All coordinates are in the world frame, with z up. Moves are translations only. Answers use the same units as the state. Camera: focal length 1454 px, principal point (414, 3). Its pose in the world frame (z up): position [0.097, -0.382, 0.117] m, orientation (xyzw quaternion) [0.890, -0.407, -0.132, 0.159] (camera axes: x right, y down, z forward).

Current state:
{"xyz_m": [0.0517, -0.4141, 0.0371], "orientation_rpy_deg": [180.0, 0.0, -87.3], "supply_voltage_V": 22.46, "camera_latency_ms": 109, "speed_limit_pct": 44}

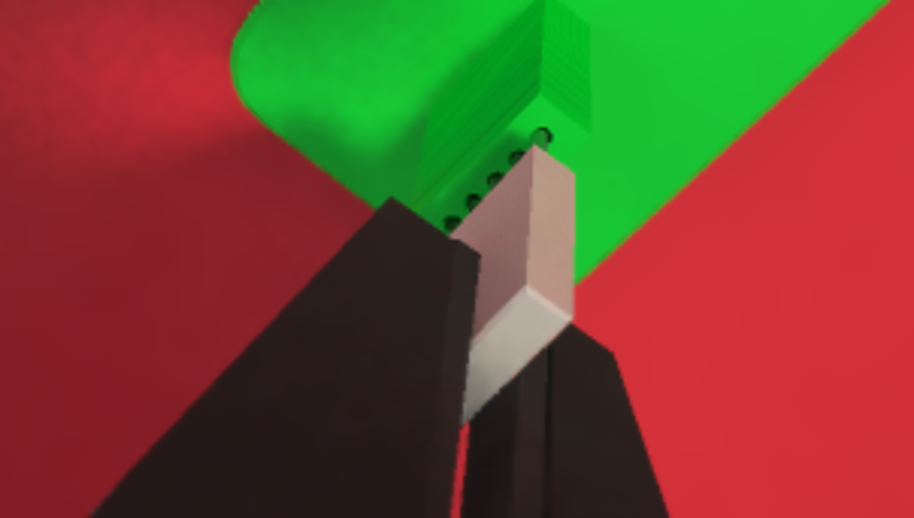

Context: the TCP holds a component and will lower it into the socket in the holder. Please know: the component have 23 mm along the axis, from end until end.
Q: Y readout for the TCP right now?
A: -0.4141 m
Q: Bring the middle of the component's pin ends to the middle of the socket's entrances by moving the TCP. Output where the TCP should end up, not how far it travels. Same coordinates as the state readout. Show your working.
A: Now at [0.0517, -0.4141, 0.0371]
Move by [-0.0001, 0.0000, -0.0002]
x: 0.0517 - 0.0001 = 0.0516
y: -0.4141 + 0.0000 = -0.4141
z: 0.0371 - 0.0002 = 0.0369
So: [0.0516, -0.4141, 0.0369]
